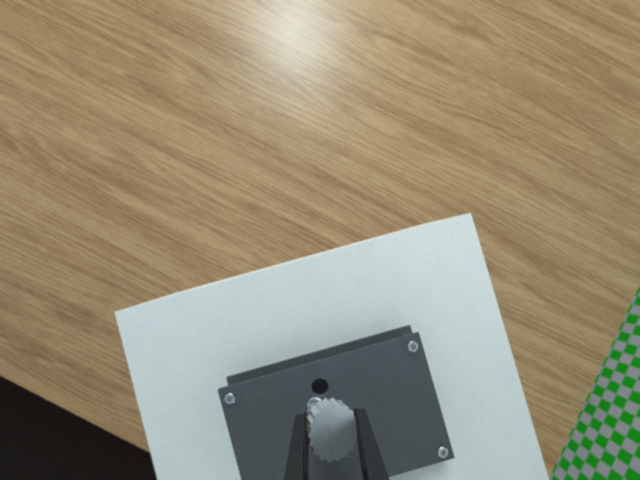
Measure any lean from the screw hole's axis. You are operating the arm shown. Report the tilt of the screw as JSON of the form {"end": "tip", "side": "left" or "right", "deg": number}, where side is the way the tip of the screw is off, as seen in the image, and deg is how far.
{"end": "tip", "side": "left", "deg": 16}

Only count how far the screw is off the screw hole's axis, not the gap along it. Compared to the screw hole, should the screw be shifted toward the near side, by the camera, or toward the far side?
Toward the far side, 2.0 mm.

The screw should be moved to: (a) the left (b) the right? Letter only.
b

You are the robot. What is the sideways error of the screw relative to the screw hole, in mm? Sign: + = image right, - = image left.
-2.3 mm

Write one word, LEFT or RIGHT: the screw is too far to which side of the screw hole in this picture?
LEFT

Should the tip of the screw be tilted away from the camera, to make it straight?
No
